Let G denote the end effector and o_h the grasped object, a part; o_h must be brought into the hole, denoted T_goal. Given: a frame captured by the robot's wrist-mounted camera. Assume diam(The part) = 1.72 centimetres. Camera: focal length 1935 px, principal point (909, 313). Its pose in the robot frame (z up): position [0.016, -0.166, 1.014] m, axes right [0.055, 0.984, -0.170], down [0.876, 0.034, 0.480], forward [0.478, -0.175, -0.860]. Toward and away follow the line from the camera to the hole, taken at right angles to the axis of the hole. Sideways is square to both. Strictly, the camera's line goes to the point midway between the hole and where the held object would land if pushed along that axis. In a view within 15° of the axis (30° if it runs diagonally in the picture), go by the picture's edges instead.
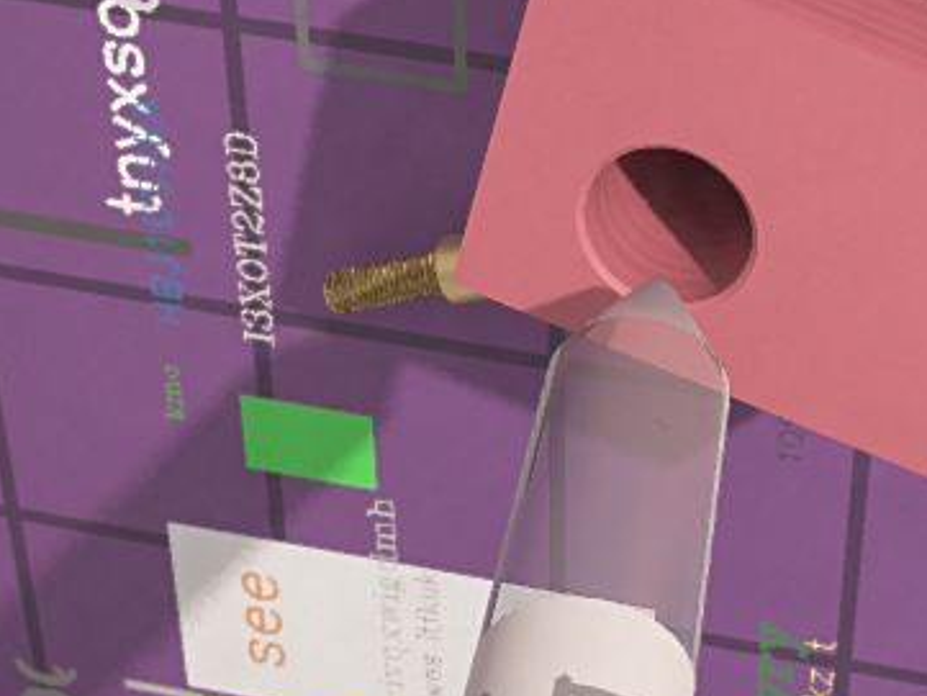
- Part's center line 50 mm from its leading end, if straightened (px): (474, 601)

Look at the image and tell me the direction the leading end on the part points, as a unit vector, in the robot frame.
[-0.11, -0.16, -0.98]

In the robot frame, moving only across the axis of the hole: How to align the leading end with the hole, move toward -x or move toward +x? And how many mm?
-x, 2.7 mm
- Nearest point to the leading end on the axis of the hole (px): (639, 272)
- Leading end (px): (655, 297)
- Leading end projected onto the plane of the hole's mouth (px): (681, 254)
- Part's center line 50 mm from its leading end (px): (587, 657)

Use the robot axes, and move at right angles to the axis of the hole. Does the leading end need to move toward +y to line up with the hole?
No
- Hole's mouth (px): (666, 230)

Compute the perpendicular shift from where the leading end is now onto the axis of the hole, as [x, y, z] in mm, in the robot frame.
[-2.7, -1.4, 0.0]

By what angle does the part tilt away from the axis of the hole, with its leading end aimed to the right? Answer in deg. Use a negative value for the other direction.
-11

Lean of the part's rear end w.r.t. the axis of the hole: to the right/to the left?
Right
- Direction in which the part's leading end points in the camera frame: [0.00, -0.58, 0.82]

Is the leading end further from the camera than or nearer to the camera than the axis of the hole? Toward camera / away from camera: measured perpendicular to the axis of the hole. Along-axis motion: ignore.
Further

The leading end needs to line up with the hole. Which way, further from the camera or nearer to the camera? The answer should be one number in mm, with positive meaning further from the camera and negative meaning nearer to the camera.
-1.5
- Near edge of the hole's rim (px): (705, 165)

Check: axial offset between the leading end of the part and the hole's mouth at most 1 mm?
No
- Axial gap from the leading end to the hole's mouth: 9.6 mm
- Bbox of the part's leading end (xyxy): [634, 279, 677, 315]

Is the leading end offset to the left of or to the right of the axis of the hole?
Right

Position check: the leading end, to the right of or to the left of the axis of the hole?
Right
